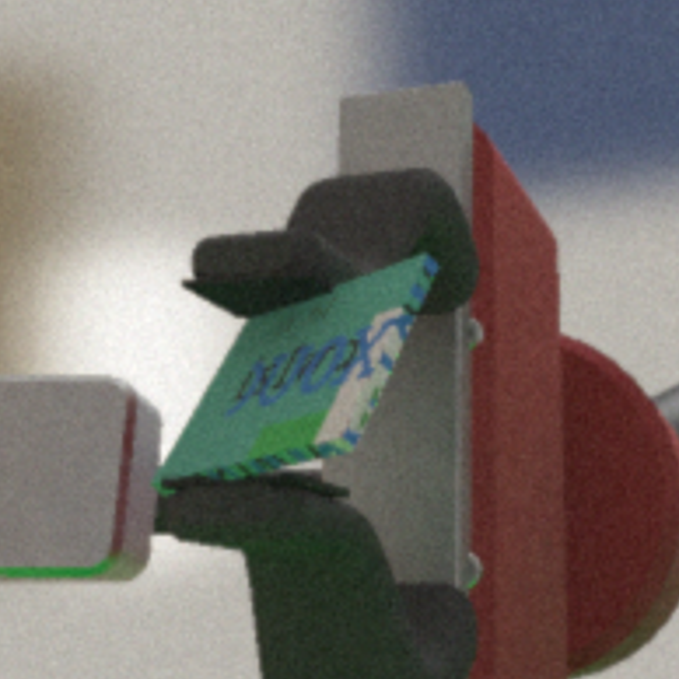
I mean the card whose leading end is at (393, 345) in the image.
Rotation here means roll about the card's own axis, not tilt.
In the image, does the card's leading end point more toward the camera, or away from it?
Toward

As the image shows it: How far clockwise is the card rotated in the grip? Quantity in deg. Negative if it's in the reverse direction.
+29

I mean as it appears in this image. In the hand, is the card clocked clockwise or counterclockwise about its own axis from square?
Clockwise

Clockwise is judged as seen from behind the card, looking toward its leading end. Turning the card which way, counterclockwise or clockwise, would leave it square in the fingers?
Clockwise

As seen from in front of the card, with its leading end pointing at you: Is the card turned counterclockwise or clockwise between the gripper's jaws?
Clockwise
